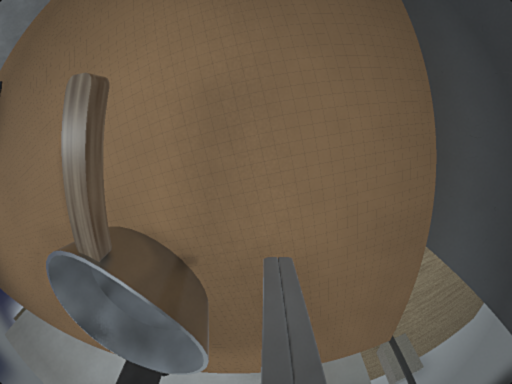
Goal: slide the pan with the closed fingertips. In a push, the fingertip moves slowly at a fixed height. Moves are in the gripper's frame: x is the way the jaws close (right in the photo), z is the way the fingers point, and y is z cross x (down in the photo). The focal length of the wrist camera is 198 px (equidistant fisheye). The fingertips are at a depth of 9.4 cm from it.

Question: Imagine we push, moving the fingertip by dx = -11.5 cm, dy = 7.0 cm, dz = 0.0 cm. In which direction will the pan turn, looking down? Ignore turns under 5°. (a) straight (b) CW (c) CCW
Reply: a

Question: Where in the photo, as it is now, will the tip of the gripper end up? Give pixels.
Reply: (128, 314)

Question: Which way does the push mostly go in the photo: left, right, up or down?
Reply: left
